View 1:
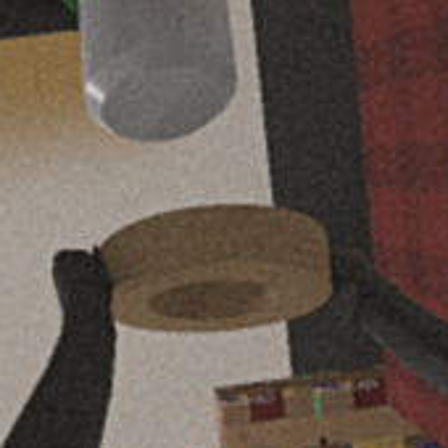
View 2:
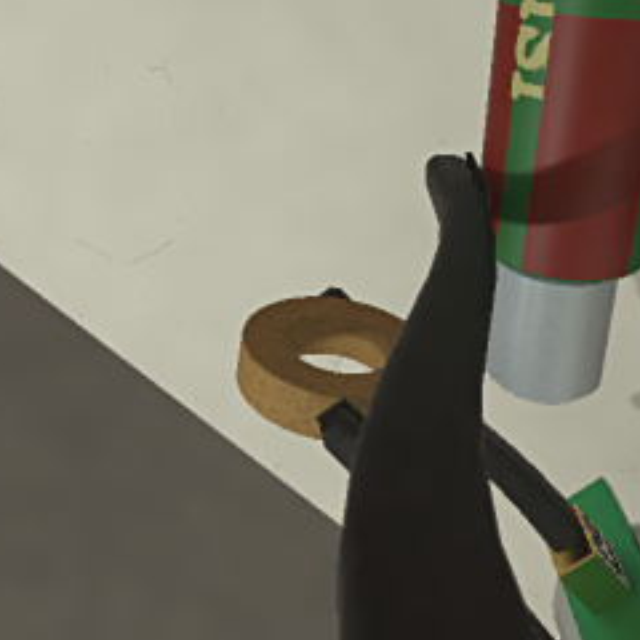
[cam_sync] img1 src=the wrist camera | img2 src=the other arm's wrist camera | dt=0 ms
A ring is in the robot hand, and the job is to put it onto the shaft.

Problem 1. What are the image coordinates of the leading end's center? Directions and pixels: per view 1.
(208, 249)
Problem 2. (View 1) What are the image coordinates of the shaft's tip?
(161, 106)
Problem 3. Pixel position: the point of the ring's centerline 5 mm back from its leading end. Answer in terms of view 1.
(210, 280)
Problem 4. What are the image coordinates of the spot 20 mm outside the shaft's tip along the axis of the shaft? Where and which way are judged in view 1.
(174, 252)
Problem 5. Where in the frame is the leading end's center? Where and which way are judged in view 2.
(339, 342)
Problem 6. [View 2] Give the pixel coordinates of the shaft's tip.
(540, 378)
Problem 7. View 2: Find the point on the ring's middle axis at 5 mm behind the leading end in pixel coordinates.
(335, 367)
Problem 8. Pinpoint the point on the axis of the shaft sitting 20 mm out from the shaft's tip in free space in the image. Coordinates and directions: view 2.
(525, 481)
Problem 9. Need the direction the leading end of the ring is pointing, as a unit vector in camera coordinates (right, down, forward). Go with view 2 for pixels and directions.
[0.16, -0.92, -0.36]
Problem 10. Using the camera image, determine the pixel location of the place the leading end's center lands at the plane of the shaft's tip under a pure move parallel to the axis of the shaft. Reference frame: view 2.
(340, 331)
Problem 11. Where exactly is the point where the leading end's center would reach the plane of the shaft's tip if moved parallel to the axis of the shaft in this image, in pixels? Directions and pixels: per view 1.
(206, 237)
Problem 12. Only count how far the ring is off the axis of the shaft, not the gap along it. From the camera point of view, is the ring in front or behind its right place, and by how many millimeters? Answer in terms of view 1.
Behind, 34.1 mm
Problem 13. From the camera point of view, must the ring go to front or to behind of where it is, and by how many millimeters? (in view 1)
To front, 34.1 mm
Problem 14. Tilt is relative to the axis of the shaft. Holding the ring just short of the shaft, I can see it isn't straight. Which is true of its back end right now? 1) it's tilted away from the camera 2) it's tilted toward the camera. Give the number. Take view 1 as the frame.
1
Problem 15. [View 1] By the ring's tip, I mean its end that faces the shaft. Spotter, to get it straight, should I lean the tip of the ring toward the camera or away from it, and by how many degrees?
Away from the camera, 6.6°
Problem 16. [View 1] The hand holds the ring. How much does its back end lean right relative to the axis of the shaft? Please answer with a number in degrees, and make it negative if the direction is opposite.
-1.9
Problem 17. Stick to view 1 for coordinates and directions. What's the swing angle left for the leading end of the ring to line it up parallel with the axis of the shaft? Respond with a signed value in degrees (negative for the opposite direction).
1.9
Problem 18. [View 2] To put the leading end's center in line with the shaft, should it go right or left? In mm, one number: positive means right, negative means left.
33.4
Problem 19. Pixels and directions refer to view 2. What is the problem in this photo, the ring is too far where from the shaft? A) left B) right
A
